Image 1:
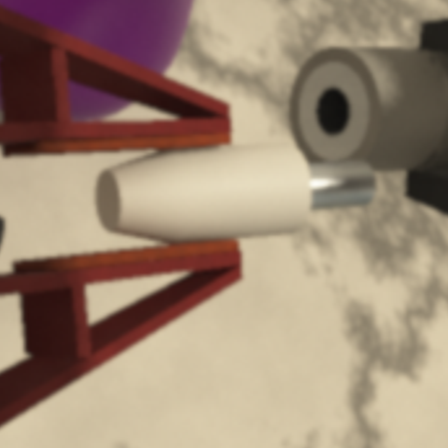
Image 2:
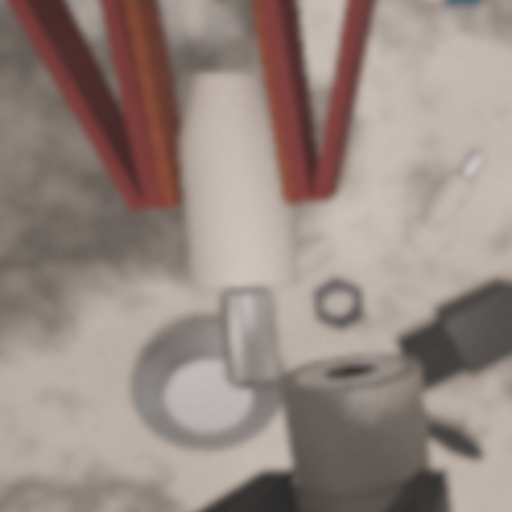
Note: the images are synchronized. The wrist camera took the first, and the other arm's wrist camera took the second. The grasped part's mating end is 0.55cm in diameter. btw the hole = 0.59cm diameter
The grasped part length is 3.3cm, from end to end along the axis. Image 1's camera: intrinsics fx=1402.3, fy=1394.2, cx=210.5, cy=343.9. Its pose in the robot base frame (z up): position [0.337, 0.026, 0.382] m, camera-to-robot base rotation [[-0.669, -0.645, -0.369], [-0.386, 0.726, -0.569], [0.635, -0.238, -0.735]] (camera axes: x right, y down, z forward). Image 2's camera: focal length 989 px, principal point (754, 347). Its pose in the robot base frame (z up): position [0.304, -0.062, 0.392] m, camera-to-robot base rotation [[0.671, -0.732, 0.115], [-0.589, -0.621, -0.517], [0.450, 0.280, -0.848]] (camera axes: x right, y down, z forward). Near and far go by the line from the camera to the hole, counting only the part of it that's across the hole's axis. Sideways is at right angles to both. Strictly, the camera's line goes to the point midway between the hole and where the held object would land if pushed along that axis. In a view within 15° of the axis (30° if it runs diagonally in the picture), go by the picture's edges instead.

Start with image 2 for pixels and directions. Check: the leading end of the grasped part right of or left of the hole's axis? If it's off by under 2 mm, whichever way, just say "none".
left

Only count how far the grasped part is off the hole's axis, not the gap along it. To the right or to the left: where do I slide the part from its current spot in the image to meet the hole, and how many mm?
To the right, 10 mm

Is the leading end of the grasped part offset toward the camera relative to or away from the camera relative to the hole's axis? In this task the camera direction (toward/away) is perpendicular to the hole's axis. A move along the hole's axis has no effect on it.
toward

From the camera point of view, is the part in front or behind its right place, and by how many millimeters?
In front, 3 mm

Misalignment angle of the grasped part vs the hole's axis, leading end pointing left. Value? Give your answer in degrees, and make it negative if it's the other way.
+4

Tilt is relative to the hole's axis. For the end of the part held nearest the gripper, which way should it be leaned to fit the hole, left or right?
left

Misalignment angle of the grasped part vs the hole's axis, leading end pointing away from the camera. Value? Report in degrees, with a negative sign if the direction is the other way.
-12

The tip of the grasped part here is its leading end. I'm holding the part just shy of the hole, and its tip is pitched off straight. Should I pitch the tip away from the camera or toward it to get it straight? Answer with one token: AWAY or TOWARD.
AWAY
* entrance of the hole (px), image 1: (333, 111)
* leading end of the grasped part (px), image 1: (367, 183)
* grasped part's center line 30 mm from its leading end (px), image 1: (136, 198)
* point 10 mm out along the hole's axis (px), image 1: (272, 113)
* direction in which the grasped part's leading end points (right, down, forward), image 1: [0.88, -0.11, 0.46]
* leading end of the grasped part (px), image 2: (254, 386)
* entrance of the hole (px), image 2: (350, 371)
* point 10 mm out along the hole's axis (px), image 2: (339, 288)
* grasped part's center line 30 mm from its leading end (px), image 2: (231, 111)
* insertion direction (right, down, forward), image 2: [0.02, 0.96, 0.27]
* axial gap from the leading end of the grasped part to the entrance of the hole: 1 mm
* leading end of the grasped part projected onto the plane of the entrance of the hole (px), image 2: (255, 391)
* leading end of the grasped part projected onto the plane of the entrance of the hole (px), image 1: (370, 183)
